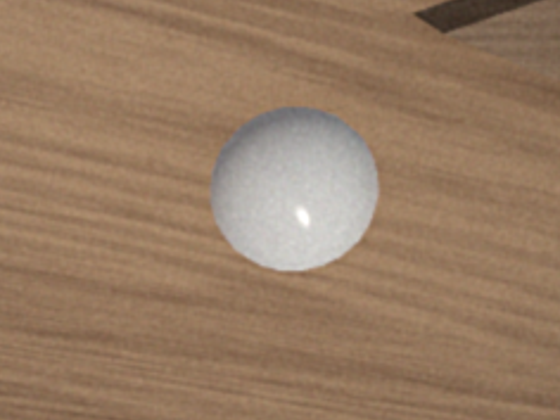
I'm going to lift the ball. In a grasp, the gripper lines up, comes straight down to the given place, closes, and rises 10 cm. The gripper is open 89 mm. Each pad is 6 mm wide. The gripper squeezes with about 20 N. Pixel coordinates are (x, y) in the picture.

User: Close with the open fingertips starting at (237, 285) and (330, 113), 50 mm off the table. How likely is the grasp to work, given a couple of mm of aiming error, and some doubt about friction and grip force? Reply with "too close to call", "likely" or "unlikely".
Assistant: too close to call
